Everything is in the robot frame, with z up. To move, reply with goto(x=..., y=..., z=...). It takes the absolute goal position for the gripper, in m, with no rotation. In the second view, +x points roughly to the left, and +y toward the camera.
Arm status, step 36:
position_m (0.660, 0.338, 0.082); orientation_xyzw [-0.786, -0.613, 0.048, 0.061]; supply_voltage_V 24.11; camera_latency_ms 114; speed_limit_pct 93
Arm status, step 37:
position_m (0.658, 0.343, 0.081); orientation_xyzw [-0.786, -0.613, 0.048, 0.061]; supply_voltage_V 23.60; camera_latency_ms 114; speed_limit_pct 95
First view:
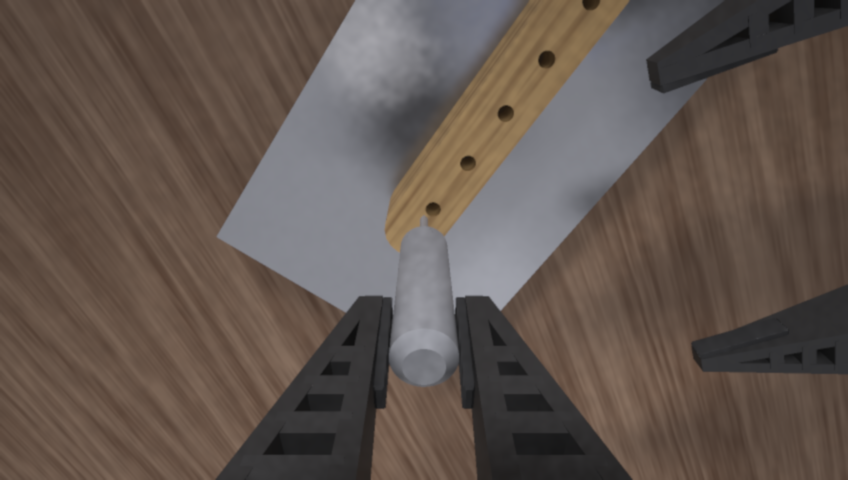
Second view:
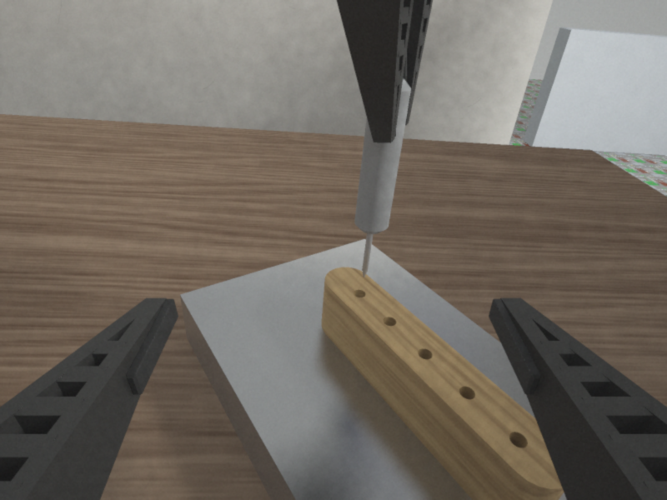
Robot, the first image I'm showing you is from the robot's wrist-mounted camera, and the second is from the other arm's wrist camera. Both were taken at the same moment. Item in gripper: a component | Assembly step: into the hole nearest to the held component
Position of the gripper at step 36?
(0.660, 0.338, 0.082)
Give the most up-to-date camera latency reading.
114 ms
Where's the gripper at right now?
(0.658, 0.343, 0.081)
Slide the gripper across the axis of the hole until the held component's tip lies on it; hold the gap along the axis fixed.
goto(x=0.659, y=0.345, z=0.081)
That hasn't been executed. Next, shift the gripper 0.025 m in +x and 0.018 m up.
goto(x=0.683, y=0.343, z=0.099)
